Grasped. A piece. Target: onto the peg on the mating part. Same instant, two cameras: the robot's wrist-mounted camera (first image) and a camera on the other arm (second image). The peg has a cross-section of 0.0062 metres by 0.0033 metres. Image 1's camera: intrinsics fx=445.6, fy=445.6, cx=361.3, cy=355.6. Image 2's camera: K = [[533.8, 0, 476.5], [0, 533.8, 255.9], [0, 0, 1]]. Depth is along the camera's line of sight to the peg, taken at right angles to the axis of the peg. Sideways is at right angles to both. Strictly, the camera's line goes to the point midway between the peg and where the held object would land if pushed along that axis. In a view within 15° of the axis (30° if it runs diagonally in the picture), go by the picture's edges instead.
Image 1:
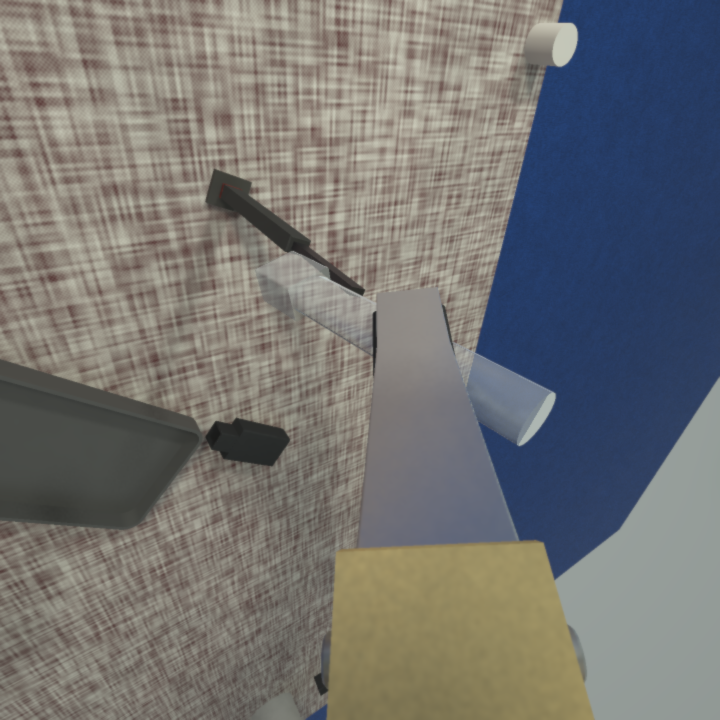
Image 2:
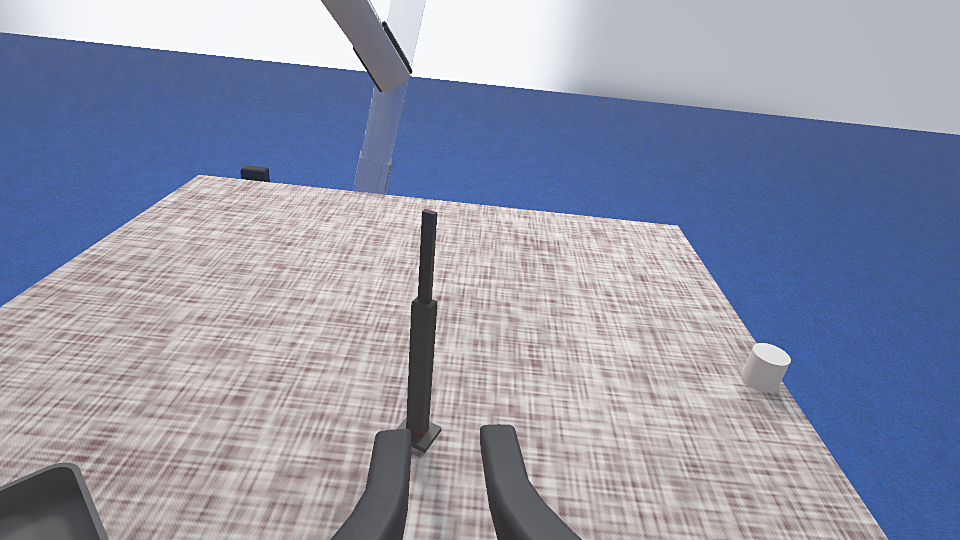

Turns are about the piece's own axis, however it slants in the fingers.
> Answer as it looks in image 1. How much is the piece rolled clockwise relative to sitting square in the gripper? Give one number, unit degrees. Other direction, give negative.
3
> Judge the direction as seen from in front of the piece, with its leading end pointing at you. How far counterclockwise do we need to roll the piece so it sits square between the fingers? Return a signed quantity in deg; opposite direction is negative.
-3
